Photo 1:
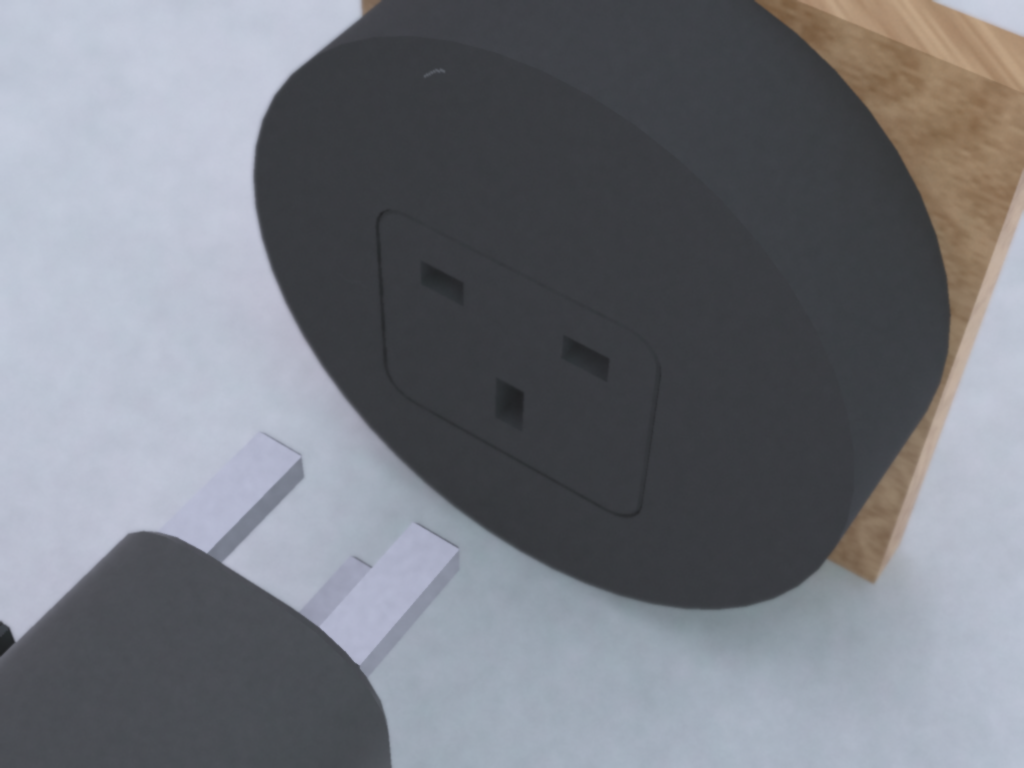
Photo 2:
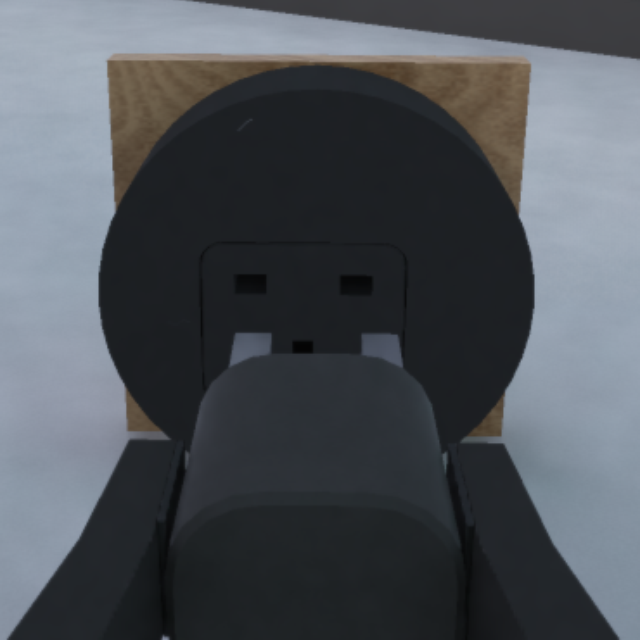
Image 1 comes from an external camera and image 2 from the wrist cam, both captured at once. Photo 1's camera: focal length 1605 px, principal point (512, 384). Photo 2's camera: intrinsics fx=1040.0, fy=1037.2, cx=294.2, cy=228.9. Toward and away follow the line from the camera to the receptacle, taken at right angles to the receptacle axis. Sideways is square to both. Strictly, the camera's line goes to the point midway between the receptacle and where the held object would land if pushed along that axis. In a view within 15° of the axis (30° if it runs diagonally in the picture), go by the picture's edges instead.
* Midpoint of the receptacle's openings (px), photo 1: (510, 368)
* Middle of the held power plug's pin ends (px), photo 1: (364, 543)
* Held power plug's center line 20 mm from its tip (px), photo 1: (253, 666)
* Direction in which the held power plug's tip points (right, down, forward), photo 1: [0.57, -0.62, 0.54]
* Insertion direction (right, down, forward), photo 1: [0.57, -0.62, 0.54]
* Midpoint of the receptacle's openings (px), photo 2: (302, 326)
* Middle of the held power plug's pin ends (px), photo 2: (316, 391)
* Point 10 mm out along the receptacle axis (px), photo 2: (302, 347)
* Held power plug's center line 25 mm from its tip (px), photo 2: (315, 467)
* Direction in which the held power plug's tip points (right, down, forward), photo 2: [0.02, -0.33, 0.94]
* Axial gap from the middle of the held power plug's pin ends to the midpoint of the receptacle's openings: 34.5 mm
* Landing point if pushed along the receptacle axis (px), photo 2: (316, 312)
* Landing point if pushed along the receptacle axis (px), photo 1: (529, 362)
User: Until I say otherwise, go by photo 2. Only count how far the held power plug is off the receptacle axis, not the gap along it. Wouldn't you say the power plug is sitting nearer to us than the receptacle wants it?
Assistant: Yes
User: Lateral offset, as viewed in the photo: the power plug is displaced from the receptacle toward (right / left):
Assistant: Right
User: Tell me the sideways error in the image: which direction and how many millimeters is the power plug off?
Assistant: Right, 2.8 mm
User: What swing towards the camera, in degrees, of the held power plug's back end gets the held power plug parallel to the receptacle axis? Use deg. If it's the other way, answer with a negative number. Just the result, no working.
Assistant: 0
